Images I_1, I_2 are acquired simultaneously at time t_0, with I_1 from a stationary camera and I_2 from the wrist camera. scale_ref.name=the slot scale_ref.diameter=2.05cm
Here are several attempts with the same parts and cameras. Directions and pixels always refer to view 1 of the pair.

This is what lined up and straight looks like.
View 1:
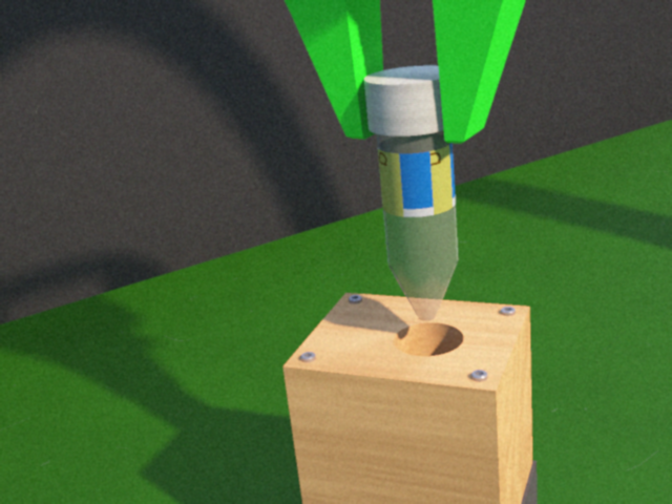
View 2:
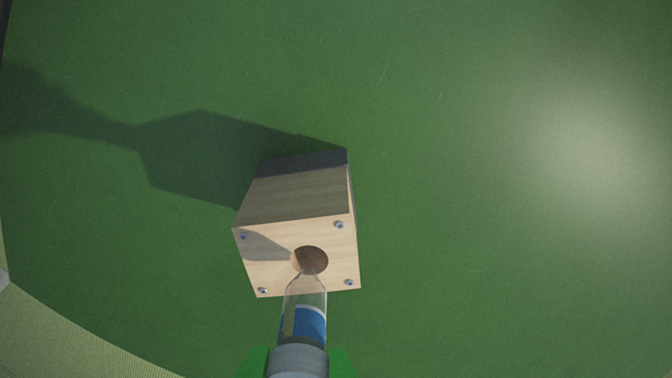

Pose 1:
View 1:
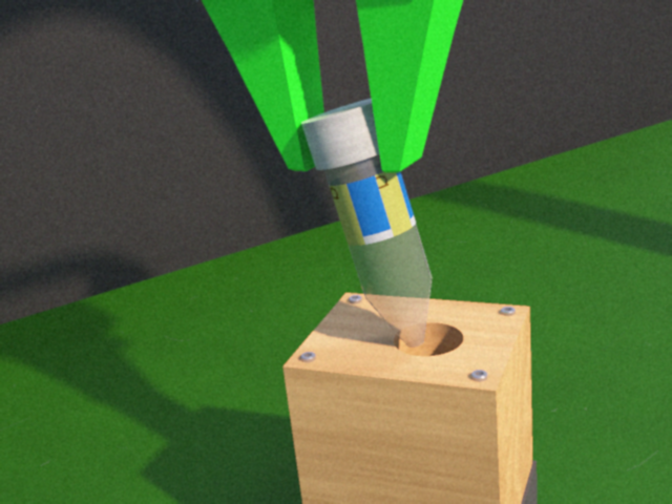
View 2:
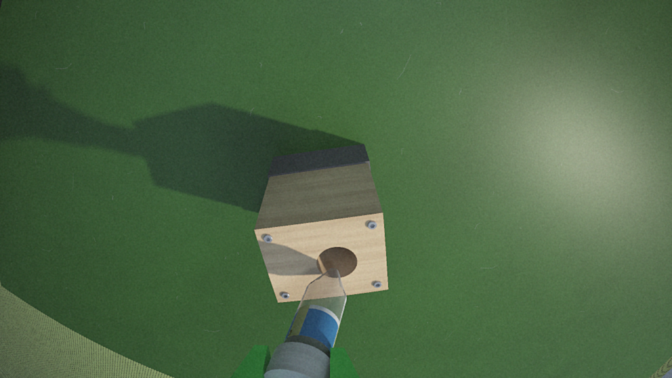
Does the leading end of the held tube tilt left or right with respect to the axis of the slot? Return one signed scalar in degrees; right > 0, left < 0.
+12
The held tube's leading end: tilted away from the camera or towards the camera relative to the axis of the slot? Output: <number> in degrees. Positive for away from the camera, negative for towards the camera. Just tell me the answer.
-7
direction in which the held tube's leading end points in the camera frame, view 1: [0.30, 0.93, 0.22]
